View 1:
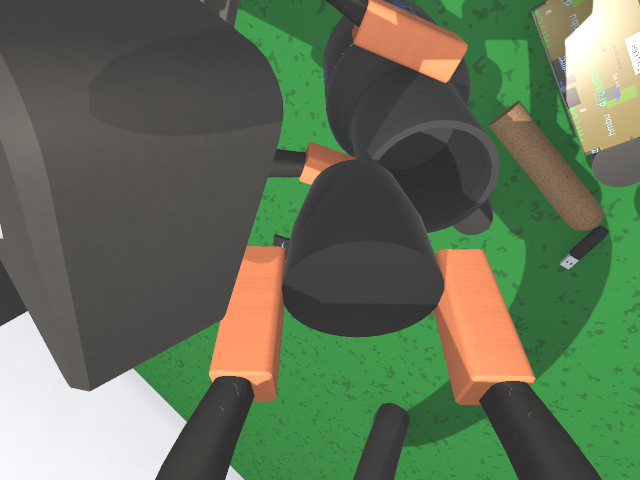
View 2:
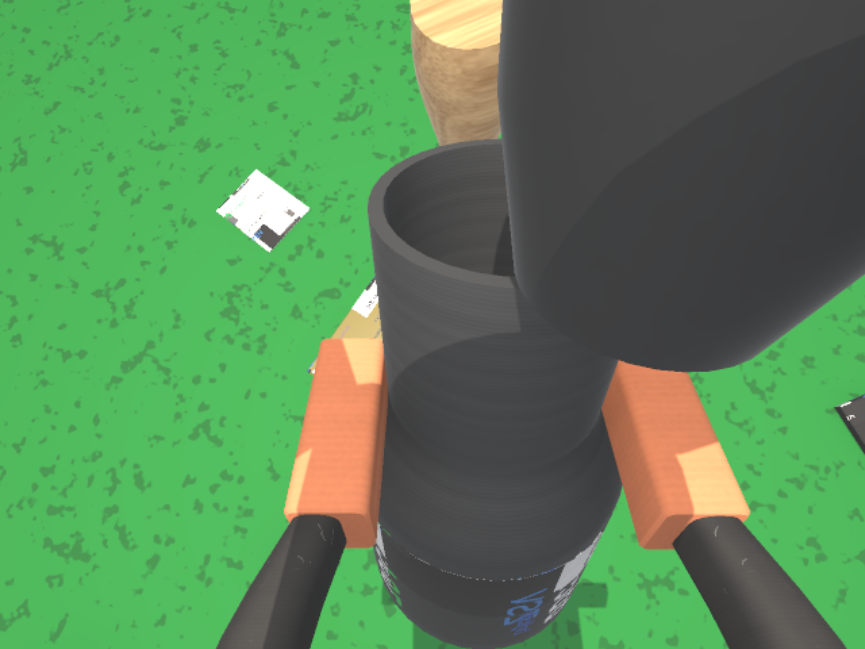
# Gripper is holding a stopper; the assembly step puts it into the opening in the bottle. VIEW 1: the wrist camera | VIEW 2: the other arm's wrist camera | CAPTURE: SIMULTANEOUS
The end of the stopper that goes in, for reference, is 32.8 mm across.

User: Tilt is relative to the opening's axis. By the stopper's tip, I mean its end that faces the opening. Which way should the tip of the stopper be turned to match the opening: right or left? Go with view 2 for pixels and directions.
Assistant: Right

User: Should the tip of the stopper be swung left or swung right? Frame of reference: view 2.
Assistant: It should be swung right.

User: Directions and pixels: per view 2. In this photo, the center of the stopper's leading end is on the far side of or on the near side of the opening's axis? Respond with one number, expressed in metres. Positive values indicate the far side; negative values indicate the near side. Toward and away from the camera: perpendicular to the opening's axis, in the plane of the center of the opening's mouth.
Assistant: -0.0142

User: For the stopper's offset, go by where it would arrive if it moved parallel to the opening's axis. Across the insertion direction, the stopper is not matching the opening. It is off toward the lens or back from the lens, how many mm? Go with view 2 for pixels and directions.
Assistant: Toward the lens, 14.2 mm.
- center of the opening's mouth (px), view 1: (428, 184)
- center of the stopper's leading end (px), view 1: (353, 197)
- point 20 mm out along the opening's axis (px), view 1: (448, 233)
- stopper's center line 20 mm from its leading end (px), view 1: (357, 250)
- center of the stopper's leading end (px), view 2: (639, 277)
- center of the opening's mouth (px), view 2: (512, 198)
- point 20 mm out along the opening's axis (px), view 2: (532, 14)
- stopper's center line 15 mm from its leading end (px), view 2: (703, 125)
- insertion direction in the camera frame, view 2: [0.02, 0.72, 0.69]
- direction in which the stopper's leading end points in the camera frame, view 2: [-0.03, 0.71, 0.70]
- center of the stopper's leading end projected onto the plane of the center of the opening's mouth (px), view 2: (637, 285)
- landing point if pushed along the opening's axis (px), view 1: (353, 195)
